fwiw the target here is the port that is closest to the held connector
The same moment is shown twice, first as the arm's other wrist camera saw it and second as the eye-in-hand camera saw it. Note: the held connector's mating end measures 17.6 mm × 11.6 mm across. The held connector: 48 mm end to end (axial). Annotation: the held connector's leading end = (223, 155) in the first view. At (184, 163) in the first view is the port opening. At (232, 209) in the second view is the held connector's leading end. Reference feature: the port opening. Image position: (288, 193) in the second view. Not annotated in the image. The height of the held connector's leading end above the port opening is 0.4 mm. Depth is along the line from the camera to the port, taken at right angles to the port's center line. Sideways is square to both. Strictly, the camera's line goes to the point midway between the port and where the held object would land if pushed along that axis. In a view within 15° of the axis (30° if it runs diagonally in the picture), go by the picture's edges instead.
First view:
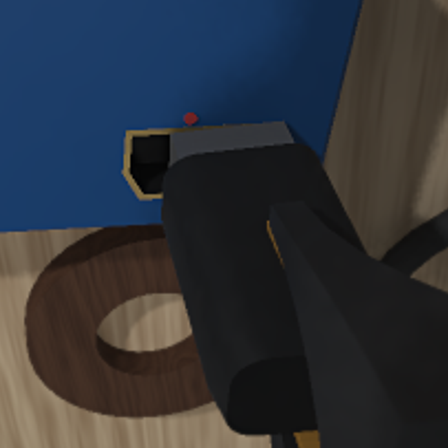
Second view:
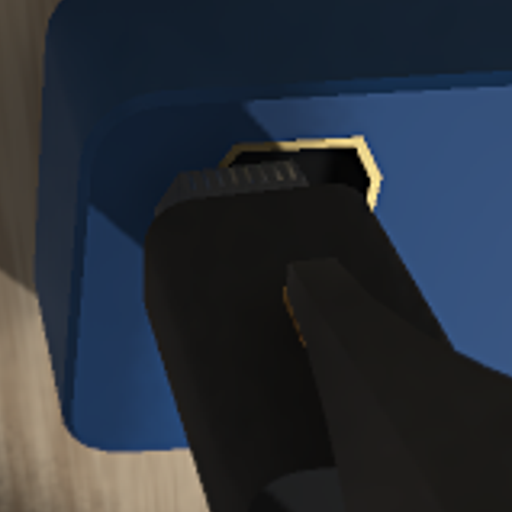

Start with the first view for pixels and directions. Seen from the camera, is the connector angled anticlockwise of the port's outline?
Yes
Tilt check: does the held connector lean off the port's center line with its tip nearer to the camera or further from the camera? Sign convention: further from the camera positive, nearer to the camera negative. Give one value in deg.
-2.1
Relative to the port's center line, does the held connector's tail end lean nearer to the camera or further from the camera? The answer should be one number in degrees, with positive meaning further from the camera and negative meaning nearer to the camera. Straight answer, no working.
+2.1
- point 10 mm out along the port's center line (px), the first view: (197, 200)
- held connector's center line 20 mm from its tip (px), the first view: (256, 238)
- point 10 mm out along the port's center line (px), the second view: (314, 248)
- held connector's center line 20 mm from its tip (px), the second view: (281, 319)
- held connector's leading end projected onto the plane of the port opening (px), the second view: (231, 207)
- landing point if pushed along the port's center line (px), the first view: (223, 154)
